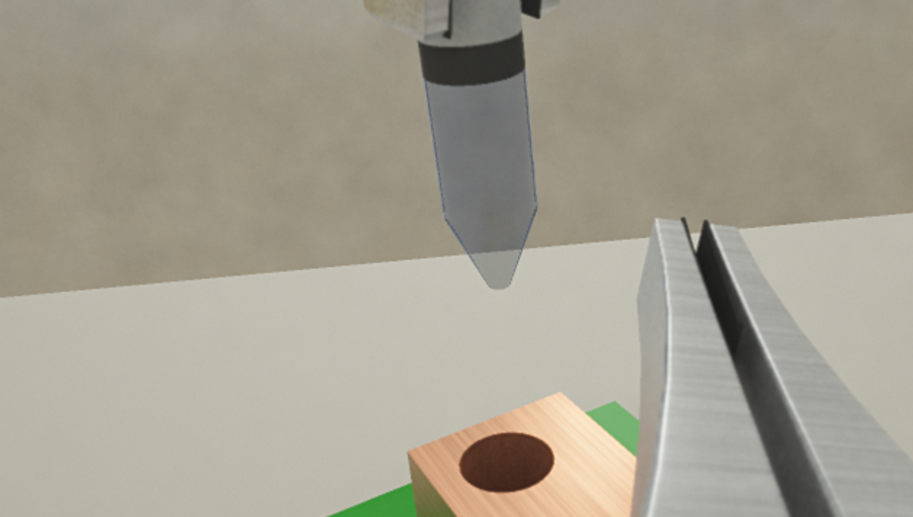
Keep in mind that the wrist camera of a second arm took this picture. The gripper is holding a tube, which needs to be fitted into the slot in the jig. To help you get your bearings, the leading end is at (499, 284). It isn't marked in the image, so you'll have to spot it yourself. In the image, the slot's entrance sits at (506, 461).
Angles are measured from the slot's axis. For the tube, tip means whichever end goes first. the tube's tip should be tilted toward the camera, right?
yes

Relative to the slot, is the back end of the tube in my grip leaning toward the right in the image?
No

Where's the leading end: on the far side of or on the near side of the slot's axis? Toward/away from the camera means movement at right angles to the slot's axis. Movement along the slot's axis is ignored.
far side

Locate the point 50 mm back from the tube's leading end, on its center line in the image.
(468, 19)

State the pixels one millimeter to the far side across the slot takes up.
3.0

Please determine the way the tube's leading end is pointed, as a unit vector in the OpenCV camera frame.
[0.07, 0.87, 0.50]

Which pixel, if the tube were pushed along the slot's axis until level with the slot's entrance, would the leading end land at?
(513, 457)
